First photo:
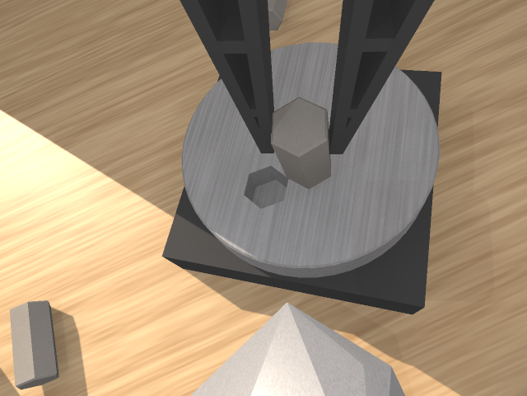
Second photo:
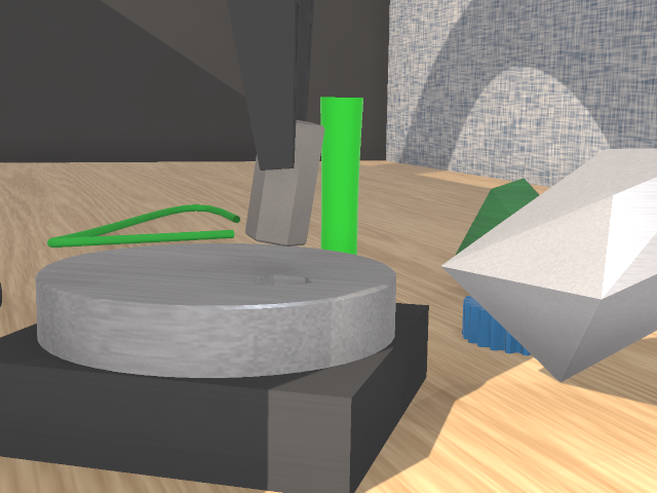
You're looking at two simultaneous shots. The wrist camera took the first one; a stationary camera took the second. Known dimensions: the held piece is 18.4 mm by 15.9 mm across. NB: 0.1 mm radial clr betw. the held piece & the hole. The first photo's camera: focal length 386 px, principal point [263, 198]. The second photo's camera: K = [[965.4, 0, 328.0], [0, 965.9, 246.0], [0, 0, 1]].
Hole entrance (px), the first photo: [266, 186]
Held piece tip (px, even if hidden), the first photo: [308, 165]
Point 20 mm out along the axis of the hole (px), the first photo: [256, 163]
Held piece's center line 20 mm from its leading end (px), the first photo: [303, 145]
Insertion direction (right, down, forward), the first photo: [0.17, 0.38, 0.91]
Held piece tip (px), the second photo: [275, 240]
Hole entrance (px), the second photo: [280, 280]
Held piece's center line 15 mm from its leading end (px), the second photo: [283, 189]
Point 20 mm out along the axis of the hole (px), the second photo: [281, 208]
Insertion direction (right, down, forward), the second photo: [-0.02, 0.99, 0.15]
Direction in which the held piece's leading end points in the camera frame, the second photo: [-0.16, 0.97, 0.18]
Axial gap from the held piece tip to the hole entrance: 8.6 mm
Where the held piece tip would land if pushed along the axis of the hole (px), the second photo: [274, 269]
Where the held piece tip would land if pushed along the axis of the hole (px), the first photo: [310, 175]
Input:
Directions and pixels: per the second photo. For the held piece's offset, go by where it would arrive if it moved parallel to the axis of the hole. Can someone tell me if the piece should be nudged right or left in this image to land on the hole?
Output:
It should be nudged right.
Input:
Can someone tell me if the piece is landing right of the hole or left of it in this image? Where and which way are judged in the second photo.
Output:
It's landing left of it.
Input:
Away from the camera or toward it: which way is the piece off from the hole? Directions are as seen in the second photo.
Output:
away
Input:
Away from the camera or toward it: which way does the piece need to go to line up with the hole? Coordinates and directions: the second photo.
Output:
toward
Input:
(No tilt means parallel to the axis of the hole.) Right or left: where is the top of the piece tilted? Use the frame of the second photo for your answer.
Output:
right
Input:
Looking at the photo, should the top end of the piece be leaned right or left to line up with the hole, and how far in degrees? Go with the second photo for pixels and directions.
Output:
Left, 8°
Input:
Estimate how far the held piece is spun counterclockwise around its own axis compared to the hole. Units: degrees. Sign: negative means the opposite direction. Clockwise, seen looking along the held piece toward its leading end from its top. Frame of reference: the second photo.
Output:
10
